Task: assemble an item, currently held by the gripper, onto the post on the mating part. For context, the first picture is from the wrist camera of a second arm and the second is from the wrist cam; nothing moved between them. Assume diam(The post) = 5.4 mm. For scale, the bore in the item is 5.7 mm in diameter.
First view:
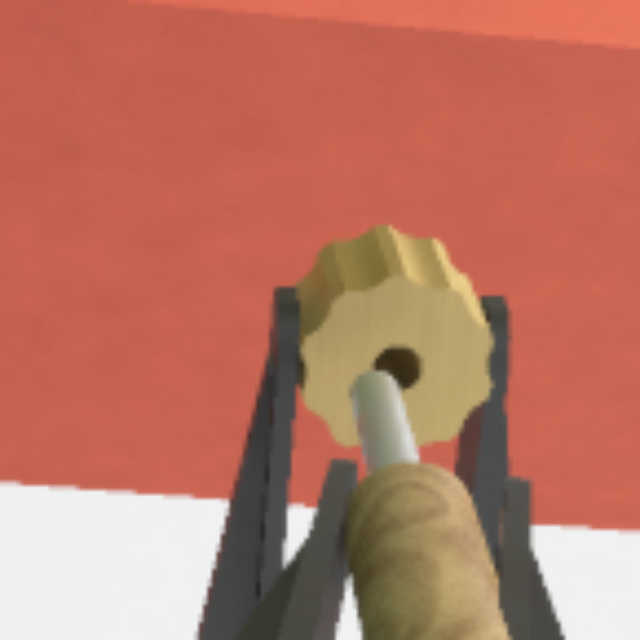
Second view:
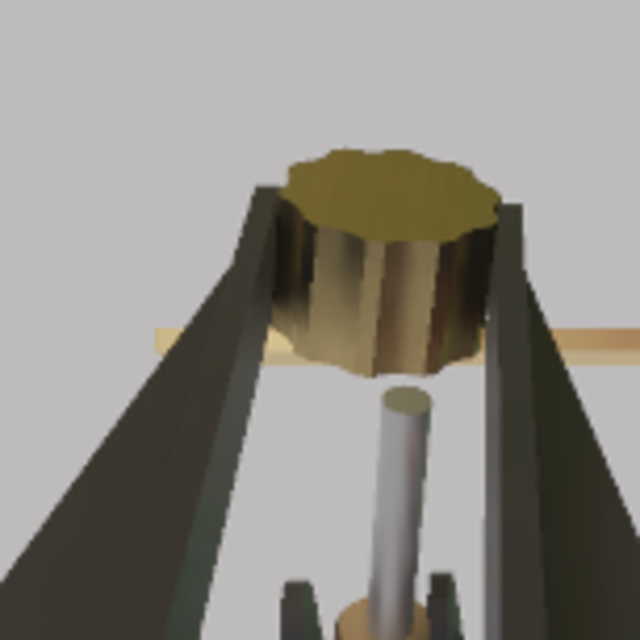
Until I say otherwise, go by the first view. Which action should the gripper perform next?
Swing the item's back end 4.6° to the far side, pivoting on its leading end. Shift the item 3.2 mm left and 1.9 mm to the near side. Then slide it straight on.
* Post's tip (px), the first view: [374, 393]
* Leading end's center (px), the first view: [397, 368]
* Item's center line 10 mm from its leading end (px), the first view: [386, 331]
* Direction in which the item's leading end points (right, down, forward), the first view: [0.13, 0.53, -0.84]
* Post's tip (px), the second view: [407, 399]
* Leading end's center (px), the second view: [377, 323]
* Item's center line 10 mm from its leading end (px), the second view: [386, 236]
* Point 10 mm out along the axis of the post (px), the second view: [413, 320]
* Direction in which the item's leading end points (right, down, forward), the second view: [-0.09, 0.86, 0.50]
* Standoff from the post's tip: 9.7 mm
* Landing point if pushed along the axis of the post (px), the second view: [372, 401]
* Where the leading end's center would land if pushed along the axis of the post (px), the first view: [407, 401]
